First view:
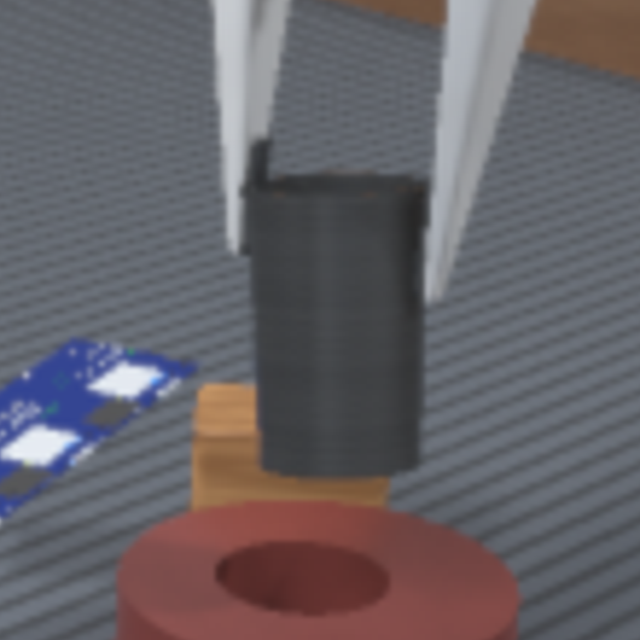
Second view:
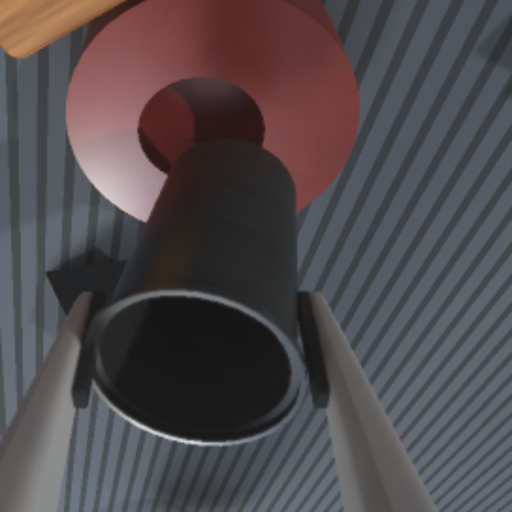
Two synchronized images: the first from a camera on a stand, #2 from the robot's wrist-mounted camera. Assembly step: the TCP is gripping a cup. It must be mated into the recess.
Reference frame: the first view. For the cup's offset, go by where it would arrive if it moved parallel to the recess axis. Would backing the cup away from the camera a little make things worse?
No

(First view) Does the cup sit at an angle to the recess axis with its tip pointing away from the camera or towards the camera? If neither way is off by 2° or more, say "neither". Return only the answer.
Towards

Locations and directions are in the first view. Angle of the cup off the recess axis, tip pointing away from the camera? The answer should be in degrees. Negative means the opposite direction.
-10.6
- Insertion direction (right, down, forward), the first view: [-0.05, 0.95, 0.30]

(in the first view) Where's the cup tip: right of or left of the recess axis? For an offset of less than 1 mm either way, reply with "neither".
Right
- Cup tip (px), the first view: (340, 463)
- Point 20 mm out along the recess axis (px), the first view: (308, 488)
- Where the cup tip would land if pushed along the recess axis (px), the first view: (332, 587)
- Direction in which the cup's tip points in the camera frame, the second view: [0.15, -0.55, 0.82]
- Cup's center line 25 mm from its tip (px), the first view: (338, 342)
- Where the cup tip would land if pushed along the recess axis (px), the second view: (226, 135)
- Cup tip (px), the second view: (230, 197)
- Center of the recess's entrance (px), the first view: (302, 577)
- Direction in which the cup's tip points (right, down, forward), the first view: [0.02, 0.99, 0.12]

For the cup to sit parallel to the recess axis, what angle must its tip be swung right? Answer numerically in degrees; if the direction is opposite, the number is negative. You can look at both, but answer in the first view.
-4.6

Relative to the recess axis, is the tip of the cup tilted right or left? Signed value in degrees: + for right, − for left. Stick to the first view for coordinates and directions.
+4.6
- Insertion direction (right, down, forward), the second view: [0.00, -0.66, 0.75]
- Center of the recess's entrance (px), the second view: (201, 133)
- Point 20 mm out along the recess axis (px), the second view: (201, 177)
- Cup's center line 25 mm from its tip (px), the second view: (216, 259)

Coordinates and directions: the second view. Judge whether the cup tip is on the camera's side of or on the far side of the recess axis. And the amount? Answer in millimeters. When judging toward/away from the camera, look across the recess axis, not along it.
0.7 mm to the far side
